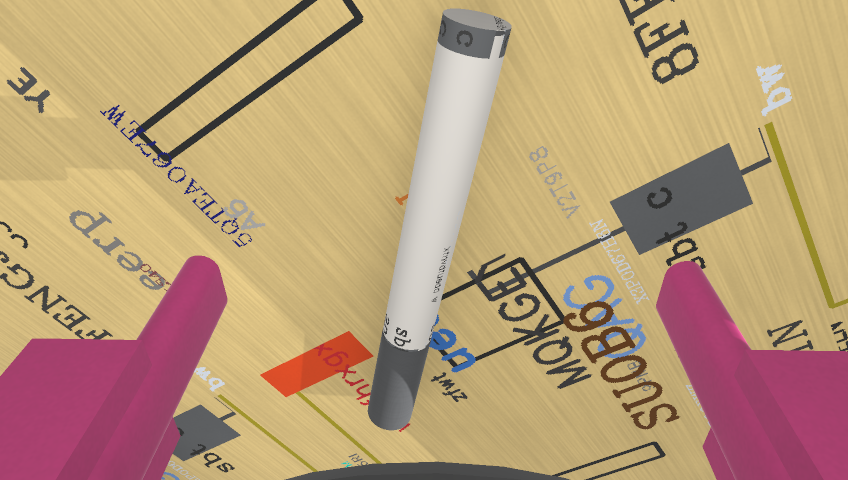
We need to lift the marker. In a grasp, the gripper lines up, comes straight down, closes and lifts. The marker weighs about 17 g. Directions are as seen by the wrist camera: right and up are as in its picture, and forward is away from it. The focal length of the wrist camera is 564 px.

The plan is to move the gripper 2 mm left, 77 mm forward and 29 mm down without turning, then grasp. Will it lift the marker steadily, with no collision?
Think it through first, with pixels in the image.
Open fingertips: (297, 347) and (556, 351)
Their height above the table: 6 mm
Way in: clear.
The fingers overlap it by 10 mm from their tips.
Width at the pads: 16 mm
Once gripped, the pads press on it about 5° from head-on.
Weight: about 17 g
Center of mass: (423, 262), 39 mm horizontally from the middle of where it's gripped
The pads can hold that.
Answer: Yes

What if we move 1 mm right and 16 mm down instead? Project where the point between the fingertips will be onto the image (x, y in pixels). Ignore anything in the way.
(442, 359)

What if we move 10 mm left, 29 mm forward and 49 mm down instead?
(397, 465)

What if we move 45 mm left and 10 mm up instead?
(218, 235)

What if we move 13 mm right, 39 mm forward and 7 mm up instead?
(483, 244)
